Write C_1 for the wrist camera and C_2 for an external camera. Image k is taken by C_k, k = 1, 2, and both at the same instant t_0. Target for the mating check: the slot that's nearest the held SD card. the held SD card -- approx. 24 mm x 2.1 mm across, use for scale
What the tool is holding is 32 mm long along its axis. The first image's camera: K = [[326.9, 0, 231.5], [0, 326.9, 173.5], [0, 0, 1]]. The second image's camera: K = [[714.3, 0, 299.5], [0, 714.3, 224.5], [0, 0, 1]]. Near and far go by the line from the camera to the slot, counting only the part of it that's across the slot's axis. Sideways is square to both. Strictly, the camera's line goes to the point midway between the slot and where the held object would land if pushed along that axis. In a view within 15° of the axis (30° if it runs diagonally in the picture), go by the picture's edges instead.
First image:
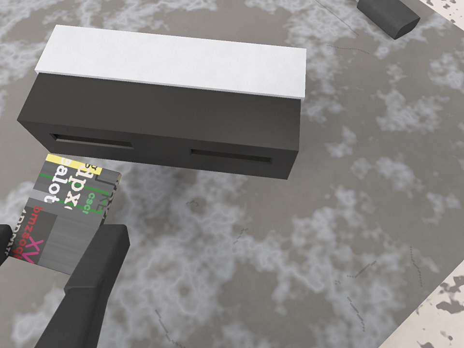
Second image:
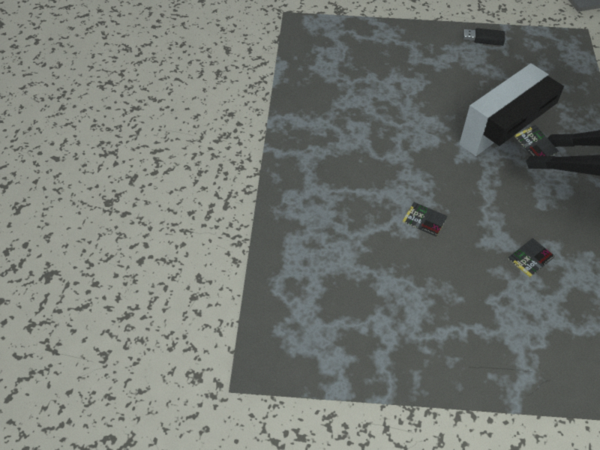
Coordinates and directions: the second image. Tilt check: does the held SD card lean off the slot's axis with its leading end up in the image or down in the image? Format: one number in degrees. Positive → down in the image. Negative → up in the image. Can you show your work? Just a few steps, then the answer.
Leading end at [524, 130]
20 mm back along its center line: [539, 147]
If it were straight, that would be at [543, 142]
The difference has a component of 5.5 px down in the image
At about 1.2 px/mm, that's 5.5 / 1.2 = 4.6 mm
Its back end leans asin(4.6 / 20) = 13° that way, so its leading end points up in the image
Answer: -13

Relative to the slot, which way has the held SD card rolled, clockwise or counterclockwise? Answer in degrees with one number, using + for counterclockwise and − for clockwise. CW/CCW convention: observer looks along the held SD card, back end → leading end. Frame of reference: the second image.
1
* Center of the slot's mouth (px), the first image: [92, 141]
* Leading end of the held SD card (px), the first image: [85, 163]
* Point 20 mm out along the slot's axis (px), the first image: [72, 199]
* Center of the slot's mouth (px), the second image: [517, 125]
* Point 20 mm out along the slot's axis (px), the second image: [535, 138]
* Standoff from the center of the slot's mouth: 8.2 mm
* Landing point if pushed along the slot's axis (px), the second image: [517, 125]
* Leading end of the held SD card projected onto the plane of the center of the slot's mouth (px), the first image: [92, 141]

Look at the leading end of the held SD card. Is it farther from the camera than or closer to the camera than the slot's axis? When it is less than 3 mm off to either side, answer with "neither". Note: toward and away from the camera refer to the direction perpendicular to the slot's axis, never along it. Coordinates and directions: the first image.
neither
